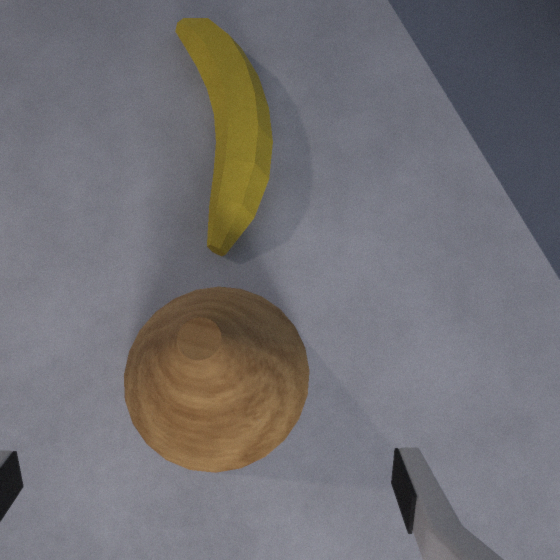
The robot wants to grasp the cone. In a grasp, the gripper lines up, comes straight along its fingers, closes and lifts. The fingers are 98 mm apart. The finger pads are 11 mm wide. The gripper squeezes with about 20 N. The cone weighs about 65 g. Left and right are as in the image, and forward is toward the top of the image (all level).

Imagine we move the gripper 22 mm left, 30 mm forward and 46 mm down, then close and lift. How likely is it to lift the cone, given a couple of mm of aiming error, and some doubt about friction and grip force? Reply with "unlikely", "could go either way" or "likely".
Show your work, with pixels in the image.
Open fingertips: (34, 382) and (297, 381)
Their height above the table: 20 mm
Way in: clear.
The fingers overlap it by 21 mm from their tips.
They meet a corner or a slope.
That's too steep for friction to hold.
Answer: unlikely

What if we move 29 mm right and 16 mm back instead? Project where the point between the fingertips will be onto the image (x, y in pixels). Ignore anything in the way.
(319, 534)

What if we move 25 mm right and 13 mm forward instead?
(302, 416)

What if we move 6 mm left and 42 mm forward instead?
(196, 314)

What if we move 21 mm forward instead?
(212, 387)

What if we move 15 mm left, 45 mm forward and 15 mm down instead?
(173, 319)

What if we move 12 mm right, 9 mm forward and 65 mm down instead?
(257, 444)

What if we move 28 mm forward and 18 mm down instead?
(219, 374)
